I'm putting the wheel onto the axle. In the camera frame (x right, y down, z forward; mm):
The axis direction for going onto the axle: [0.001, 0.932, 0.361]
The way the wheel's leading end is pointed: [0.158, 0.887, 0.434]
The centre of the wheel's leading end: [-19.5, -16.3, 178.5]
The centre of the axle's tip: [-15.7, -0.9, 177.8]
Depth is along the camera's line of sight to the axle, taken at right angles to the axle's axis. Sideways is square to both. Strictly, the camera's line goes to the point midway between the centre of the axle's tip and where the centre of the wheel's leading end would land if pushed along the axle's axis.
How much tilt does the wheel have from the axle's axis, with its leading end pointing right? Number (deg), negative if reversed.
10
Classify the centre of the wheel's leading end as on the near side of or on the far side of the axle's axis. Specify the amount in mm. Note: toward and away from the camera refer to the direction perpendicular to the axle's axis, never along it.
far side, 6.6 mm
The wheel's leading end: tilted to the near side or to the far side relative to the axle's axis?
far side
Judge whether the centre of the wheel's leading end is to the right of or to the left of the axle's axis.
left
